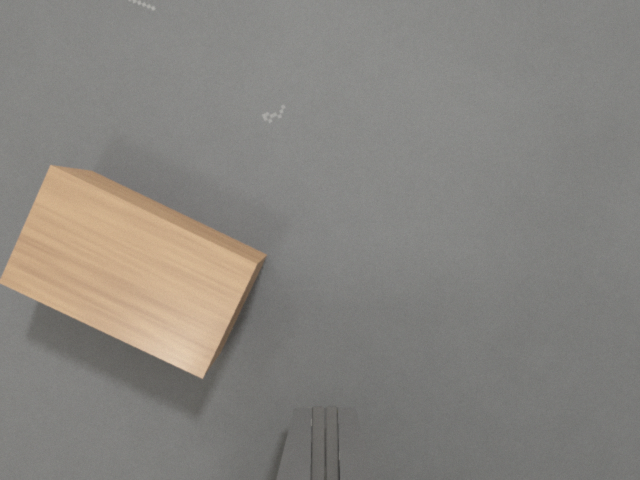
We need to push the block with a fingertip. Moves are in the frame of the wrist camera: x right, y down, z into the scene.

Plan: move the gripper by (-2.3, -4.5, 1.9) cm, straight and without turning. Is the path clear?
No.

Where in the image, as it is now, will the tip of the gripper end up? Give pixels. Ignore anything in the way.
(225, 201)

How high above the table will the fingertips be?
-1.3 cm
